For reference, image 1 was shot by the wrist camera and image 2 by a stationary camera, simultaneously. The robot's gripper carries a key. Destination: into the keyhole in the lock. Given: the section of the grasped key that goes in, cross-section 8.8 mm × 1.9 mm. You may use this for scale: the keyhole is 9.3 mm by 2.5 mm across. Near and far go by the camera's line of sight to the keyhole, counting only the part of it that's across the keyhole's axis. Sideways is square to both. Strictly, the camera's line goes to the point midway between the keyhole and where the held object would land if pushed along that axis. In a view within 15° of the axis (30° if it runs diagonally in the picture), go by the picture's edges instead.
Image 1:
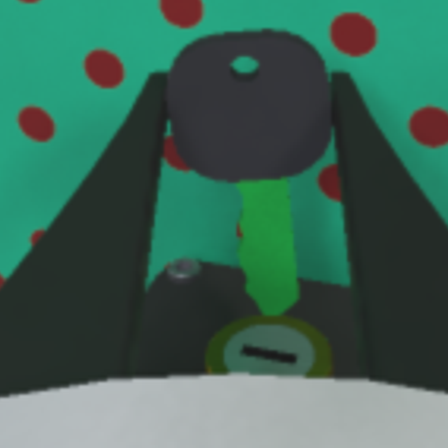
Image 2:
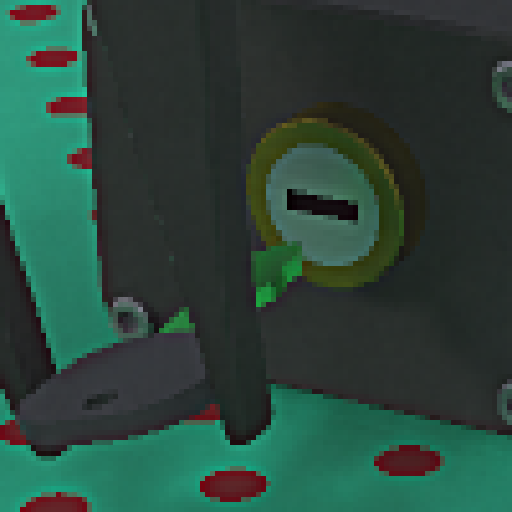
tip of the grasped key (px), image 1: x=272, y=311
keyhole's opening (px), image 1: x=268, y=354
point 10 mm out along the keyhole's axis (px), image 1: x=268, y=309
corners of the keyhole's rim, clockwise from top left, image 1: x=243, y=344, x=298, y=354, x=294, y=365, x=239, y=354
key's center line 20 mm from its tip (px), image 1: x=261, y=209
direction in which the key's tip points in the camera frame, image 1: [0.09, 0.87, 0.48]
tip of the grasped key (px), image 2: x=292, y=250
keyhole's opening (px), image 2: x=322, y=205
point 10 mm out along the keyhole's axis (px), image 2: x=277, y=237
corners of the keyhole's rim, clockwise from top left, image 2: x=287, y=189, x=357, y=202, x=358, y=222, x=288, y=209
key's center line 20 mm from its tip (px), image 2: x=212, y=319
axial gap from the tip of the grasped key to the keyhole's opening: 7.3 mm
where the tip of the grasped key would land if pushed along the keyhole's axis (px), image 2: x=324, y=227
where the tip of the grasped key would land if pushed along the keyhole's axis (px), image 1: x=272, y=344

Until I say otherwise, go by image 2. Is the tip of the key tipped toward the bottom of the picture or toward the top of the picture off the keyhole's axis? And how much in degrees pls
up, 3°

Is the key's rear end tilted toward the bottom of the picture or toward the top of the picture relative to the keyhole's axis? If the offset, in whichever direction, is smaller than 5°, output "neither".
neither

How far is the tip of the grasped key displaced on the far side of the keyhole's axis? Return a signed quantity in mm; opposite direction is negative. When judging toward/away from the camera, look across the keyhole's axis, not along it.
1.6

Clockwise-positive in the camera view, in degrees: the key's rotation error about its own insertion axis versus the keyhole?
-16°

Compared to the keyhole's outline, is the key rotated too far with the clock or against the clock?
against

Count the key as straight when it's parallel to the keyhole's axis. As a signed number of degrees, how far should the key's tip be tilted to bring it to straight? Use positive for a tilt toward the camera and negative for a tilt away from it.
+4°

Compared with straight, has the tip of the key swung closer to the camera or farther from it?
farther
